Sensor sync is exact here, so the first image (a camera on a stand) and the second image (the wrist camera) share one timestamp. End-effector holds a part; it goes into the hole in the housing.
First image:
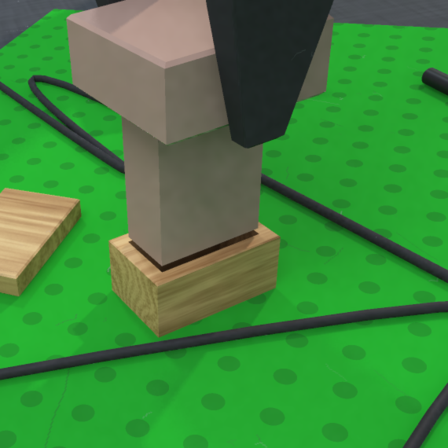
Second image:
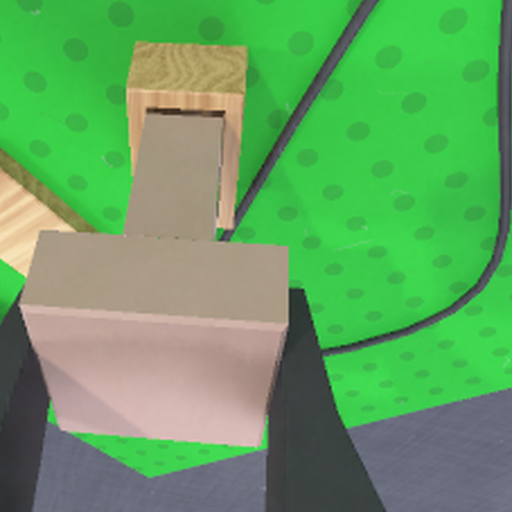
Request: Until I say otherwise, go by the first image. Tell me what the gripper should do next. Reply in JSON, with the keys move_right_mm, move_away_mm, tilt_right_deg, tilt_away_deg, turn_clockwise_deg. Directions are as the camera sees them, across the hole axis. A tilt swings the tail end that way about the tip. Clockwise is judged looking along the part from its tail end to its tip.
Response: {"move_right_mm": 0.1, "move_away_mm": 0.1, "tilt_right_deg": 0, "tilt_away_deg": -1, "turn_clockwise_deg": 0}
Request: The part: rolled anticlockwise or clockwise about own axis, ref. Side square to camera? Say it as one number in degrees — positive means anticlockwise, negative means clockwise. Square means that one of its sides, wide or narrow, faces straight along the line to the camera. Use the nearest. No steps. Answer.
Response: 35
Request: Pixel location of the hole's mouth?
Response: (193, 237)
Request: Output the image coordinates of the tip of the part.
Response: (192, 232)
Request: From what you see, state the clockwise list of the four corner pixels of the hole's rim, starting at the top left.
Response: (128, 241), (221, 206), (259, 233), (162, 272)
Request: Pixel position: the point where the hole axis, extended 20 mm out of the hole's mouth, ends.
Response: (193, 181)
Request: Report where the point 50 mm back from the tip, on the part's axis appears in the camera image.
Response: (192, 76)
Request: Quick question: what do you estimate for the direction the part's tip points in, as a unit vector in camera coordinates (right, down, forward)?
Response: [0.10, 0.80, 0.59]
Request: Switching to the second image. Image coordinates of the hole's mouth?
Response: (184, 166)
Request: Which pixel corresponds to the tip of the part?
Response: (184, 172)
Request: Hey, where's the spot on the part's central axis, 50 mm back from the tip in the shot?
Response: (164, 325)
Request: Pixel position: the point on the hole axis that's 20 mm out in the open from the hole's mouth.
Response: (178, 221)
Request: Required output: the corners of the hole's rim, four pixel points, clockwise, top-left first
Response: (145, 107), (225, 110), (218, 217), (150, 213)
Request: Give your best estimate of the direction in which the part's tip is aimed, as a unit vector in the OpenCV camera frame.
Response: [0.10, -0.84, 0.54]
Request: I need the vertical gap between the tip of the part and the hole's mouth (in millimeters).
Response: 2.0 mm
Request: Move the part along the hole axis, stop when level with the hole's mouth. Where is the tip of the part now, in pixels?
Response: (184, 167)
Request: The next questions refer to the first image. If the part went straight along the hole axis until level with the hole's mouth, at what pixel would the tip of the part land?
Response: (192, 238)
